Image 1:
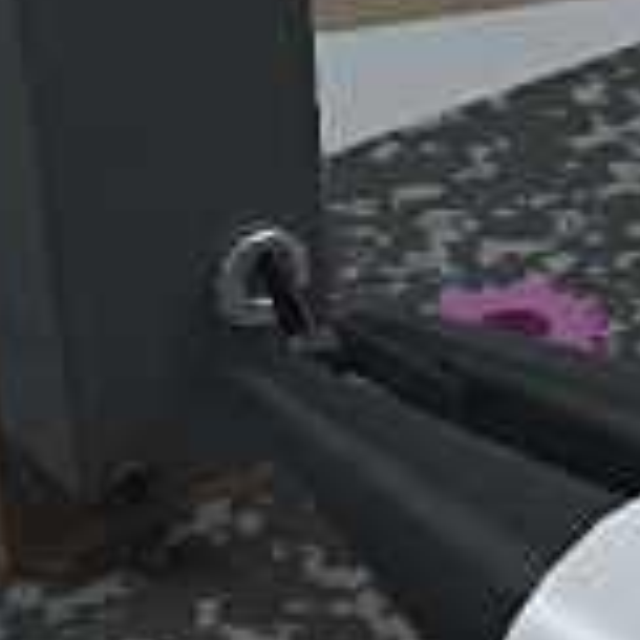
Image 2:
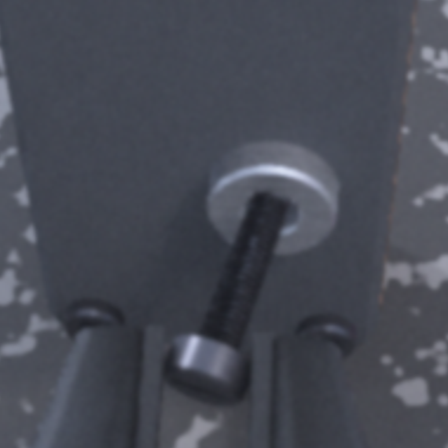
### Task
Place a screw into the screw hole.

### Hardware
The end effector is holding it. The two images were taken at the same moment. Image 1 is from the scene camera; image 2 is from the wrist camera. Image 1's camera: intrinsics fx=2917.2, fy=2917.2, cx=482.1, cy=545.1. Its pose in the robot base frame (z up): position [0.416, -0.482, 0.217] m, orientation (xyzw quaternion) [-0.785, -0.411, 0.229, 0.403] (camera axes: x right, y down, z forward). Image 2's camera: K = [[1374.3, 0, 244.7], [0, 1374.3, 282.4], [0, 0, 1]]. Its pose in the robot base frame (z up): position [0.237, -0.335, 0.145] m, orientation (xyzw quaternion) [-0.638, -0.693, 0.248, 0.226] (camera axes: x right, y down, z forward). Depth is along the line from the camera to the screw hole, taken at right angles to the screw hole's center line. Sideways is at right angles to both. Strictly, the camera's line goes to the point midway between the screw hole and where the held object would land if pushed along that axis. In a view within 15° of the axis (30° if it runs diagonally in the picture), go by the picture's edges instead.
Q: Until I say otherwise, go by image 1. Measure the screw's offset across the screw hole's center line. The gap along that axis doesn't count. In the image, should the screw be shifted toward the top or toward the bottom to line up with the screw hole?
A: Toward the bottom

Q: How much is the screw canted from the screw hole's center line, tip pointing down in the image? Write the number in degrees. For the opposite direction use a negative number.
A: -20

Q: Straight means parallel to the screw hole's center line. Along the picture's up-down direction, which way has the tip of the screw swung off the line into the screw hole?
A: Upward

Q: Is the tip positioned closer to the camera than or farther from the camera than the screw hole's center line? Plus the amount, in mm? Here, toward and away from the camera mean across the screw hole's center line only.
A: 3 mm closer

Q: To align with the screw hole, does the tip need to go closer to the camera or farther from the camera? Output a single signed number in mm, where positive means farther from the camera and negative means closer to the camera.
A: 3

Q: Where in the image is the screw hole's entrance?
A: (265, 281)

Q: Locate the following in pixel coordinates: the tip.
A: (271, 258)

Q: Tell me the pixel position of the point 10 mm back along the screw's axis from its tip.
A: (295, 315)

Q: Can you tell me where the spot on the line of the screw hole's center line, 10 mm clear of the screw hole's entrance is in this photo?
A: (308, 316)

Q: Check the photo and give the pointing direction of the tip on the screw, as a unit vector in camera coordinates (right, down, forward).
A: [-0.32, -0.72, 0.62]

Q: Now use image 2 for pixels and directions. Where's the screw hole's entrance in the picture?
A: (271, 215)

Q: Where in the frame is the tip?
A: (271, 201)

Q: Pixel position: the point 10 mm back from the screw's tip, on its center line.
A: (236, 295)

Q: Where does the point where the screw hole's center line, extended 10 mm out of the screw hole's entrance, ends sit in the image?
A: (263, 297)

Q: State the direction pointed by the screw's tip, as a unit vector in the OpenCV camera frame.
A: [0.32, -0.86, 0.38]

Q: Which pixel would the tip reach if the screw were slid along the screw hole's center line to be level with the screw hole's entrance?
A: (273, 187)

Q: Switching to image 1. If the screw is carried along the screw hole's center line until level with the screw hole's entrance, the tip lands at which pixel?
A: (263, 252)

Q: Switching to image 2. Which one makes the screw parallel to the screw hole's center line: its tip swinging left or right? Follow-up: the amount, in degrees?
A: 13° left

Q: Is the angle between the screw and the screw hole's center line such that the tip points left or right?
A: Right
